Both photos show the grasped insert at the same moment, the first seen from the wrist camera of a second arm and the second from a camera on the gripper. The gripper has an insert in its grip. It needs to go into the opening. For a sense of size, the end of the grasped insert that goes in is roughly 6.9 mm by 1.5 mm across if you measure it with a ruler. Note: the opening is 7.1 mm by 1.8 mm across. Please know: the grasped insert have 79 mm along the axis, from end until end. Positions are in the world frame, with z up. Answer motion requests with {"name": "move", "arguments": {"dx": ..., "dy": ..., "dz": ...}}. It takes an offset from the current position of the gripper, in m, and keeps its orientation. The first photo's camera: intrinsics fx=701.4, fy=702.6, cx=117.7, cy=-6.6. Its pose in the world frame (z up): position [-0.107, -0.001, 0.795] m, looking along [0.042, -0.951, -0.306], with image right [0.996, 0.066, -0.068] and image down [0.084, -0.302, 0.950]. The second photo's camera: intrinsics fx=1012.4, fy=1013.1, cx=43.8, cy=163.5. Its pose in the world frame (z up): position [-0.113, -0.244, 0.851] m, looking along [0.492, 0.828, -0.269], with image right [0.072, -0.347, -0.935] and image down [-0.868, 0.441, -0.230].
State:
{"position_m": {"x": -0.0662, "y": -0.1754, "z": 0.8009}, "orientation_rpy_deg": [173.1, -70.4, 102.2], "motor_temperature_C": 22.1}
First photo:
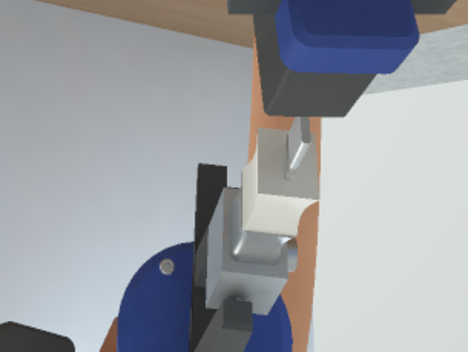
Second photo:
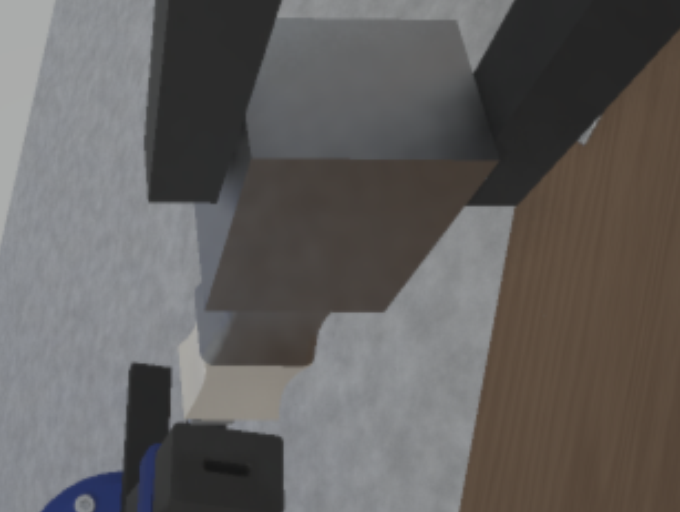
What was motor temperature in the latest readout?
22.1 C
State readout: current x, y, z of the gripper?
{"x": -0.0662, "y": -0.1754, "z": 0.8009}
